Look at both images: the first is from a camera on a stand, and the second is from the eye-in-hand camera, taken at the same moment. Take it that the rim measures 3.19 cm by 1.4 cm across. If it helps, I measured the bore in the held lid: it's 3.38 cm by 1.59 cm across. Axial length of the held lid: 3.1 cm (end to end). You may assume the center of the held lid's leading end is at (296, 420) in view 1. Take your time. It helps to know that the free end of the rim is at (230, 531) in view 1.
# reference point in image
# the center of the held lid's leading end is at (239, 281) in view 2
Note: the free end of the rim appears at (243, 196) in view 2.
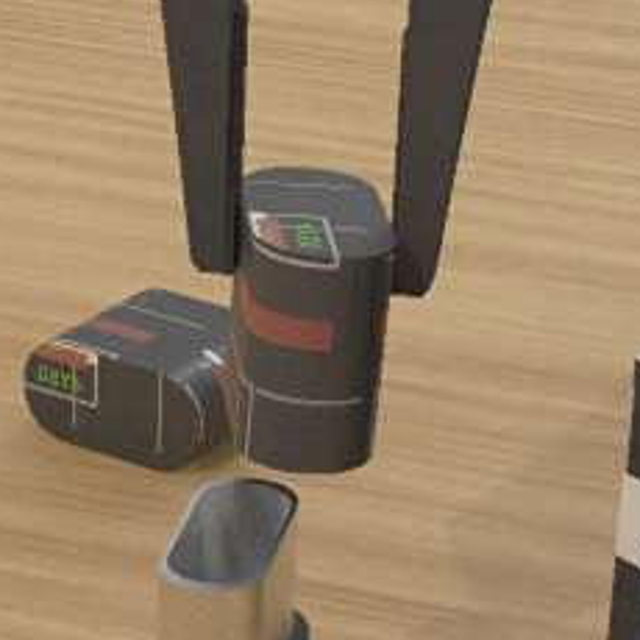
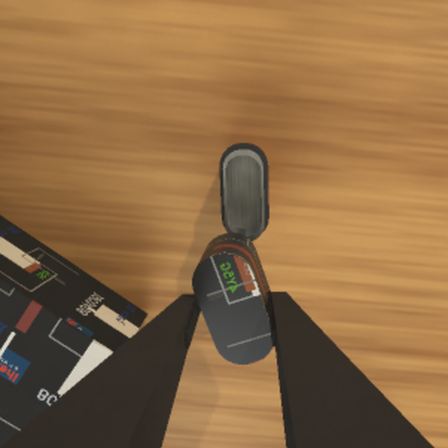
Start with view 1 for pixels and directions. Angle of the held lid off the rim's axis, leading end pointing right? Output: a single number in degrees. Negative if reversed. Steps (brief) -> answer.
Leading end at (296, 420)
30 mm back along its center line: (316, 217)
If it were straight, that would be at (305, 220)
The difference has a component of 11.2 px right
At about 7.39 px/mm, that's 11.2 / 7.39 = 1.5 mm
Its tail end leans asin(1.5 / 30) = 3° that way, so its leading end points left
Answer: -3

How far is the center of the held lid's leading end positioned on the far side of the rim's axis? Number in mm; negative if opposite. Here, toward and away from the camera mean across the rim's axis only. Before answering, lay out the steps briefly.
Leading end at (296, 420), rim at (230, 531)
Gap along the axis ≈ 2.6 mm
Pushed straight on, it lands at (295, 436)
Its miss has a component of 97.3 px farther from the camera
Scale that way ≈ 3.37 px/mm
Offset = 97.3 / 3.37 = 28.9 mm
Answer: +28.9

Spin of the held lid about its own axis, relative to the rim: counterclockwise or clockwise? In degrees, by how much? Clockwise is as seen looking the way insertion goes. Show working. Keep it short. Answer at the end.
Across its leading end, its midline runs from (228, 417) to (363, 422)
Matched to the rim, that would run from (230, 409) to (363, 431)
So it's rolled about 18° counterclockwise
Answer: 18 deg counterclockwise

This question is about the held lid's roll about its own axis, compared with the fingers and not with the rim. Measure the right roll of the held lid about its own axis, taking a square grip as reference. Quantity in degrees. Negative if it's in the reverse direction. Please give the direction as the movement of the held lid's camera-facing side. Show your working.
Across its leading end, its midline runs from (228, 417) to (363, 422)
Square in the fingers, that would run from (230, 409) to (363, 431)
So it's rolled about 18° right
Answer: +18

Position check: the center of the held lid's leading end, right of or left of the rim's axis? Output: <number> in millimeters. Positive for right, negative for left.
+8.3

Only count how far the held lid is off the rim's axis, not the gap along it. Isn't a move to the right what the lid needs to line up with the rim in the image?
No

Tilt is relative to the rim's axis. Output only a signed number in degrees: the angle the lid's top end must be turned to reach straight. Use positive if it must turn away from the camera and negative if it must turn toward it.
-2

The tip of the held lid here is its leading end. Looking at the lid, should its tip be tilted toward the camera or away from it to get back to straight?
away
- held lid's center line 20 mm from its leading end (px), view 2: (236, 299)
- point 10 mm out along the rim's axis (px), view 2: (243, 199)
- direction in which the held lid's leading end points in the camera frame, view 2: [0.04, -0.34, 0.94]
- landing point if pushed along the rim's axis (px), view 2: (240, 280)

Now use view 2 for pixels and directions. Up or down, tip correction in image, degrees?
Down 3°

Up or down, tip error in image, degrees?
Up 3°
